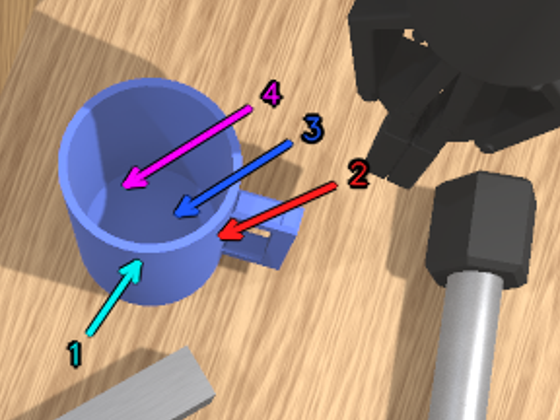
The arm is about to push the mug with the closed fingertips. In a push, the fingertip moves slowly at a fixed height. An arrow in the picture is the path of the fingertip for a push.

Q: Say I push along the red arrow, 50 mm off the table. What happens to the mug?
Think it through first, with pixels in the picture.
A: The push goes from (333, 185) to (222, 235).
In the picture, it goes mostly left.
The center of mass is at (164, 212). Projected to the push's height, it's at (164, 199).
The push's line passes below the center of mass.
Pushing left, below the center of mass, turns it clockwise.
Answer: It slides, and turns clockwise by about 30° (seen from above).
